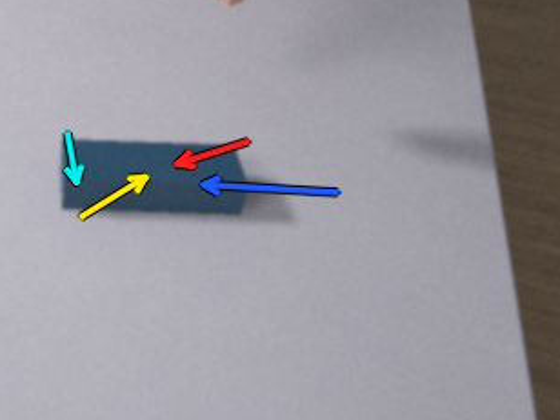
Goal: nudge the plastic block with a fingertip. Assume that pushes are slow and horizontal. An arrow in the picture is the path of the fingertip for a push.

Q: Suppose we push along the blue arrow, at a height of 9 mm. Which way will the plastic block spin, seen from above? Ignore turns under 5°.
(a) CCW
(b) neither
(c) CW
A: b

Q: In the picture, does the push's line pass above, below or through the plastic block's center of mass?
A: Through it

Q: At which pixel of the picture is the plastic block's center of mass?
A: (149, 176)

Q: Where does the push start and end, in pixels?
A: From (336, 192) to (203, 184)
